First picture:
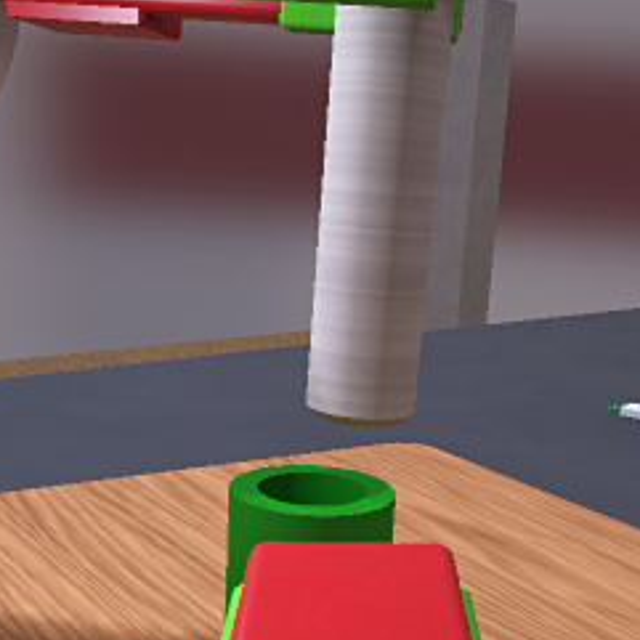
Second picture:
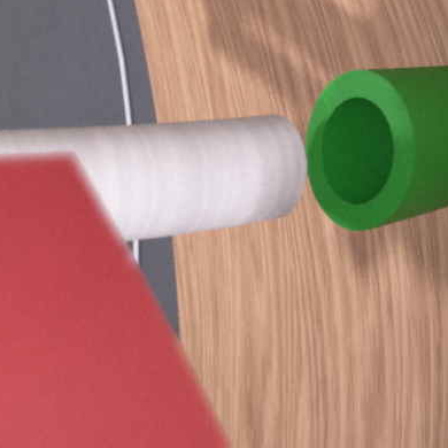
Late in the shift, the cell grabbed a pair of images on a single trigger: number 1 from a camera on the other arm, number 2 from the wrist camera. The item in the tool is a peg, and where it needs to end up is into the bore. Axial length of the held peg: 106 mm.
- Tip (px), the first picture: [359, 418]
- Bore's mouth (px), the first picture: [312, 488]
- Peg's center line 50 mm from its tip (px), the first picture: [385, 115]
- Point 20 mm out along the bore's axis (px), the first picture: [318, 374]
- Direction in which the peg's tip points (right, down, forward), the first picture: [-0.08, 0.96, 0.25]
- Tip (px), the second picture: [282, 165]
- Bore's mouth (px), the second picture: [355, 151]
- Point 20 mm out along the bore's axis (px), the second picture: [278, 161]
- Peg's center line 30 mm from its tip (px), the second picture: [140, 181]
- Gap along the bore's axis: 11.9 mm
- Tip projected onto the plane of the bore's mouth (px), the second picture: [326, 159]
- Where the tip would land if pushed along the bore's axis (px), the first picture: [354, 484]
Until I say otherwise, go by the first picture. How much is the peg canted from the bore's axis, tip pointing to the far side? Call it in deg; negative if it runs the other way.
-1
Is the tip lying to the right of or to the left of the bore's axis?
Right
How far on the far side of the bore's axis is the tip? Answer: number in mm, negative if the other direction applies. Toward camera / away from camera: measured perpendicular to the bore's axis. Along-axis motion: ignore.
4.0
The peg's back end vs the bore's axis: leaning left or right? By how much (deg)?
Right, 1 deg
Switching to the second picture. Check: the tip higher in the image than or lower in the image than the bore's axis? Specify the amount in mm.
Lower, 0.8 mm
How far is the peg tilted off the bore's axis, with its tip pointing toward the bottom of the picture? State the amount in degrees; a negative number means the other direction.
-1
